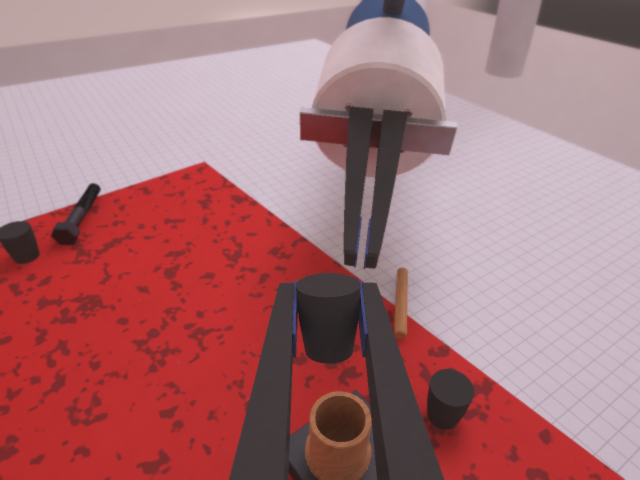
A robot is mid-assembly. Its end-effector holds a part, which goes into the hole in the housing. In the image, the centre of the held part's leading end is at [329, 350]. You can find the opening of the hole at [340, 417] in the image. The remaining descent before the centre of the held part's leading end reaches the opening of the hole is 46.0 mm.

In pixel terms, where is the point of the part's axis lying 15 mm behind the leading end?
[328, 309]
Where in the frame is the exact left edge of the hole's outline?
[315, 416]
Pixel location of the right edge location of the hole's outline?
[365, 419]
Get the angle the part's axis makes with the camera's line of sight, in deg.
60
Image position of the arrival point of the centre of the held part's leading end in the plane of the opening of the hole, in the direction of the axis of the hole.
[326, 425]
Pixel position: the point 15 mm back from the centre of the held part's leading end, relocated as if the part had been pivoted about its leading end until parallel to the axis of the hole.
[330, 319]
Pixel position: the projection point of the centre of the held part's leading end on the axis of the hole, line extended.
[345, 342]
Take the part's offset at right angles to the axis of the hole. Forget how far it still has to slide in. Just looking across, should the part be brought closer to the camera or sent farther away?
farther away
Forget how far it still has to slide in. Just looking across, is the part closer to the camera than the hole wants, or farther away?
closer
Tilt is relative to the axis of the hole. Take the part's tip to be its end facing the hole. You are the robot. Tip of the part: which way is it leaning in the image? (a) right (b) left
a
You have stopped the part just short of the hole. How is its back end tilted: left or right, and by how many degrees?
Left, 3°
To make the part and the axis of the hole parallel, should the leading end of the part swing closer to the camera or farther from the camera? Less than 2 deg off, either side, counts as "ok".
farther
